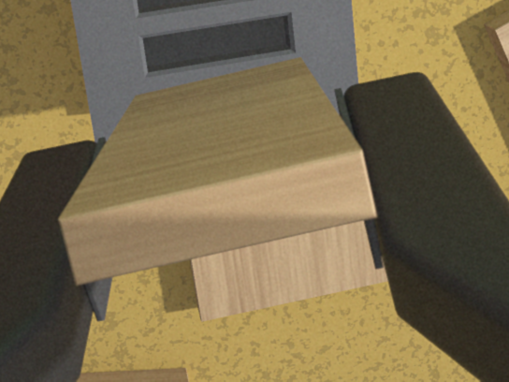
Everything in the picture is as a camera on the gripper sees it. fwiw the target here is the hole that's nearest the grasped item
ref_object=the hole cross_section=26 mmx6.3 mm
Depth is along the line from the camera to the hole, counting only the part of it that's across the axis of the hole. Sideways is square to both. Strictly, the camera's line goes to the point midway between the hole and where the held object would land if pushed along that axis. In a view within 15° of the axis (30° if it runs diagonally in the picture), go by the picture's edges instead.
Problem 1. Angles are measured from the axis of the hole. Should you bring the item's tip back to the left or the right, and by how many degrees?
The left, 4°
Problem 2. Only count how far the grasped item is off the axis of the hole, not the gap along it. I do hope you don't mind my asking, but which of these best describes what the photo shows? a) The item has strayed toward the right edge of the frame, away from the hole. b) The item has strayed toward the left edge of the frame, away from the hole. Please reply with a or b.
b
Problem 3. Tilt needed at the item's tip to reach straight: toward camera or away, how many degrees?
Toward, 11°
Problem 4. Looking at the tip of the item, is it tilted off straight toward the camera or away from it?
Away
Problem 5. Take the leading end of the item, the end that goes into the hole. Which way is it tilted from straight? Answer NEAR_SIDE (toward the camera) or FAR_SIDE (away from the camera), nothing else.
FAR_SIDE
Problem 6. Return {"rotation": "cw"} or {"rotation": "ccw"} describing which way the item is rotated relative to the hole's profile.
{"rotation": "ccw"}
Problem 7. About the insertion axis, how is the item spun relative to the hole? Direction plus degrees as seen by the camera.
CCW 6°
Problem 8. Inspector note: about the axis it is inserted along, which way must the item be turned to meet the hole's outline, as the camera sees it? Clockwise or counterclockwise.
clockwise
